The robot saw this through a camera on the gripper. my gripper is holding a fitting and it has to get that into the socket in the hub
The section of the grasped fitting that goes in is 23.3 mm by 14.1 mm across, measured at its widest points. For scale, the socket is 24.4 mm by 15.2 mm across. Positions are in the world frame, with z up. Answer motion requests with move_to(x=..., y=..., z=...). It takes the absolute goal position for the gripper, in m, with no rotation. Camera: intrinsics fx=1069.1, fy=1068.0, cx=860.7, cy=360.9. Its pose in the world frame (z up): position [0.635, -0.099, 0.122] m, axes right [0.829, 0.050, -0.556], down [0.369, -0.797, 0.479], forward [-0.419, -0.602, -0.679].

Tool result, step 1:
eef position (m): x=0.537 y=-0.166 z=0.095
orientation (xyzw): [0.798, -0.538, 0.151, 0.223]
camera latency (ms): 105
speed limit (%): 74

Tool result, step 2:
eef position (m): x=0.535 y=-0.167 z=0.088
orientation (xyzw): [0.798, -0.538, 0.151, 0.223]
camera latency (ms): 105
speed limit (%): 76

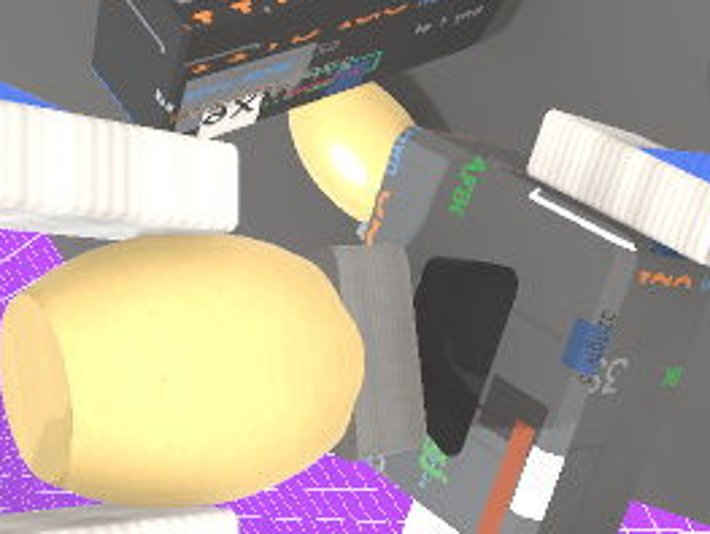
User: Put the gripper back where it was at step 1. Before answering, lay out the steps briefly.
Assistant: Now at x=0.535 y=-0.167 z=0.088
Move by x=0.002 y=0.001 z=0.007
x: 0.535 + 0.002 = 0.537
y: -0.167 + 0.001 = -0.166
z: 0.088 + 0.007 = 0.095
=> move_to(x=0.537, y=-0.166, z=0.095)
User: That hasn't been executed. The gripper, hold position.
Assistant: move_to(x=0.535, y=-0.167, z=0.088)
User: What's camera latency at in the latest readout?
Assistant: 105 ms
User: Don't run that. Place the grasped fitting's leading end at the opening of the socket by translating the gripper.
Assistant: move_to(x=0.539, y=-0.168, z=0.082)
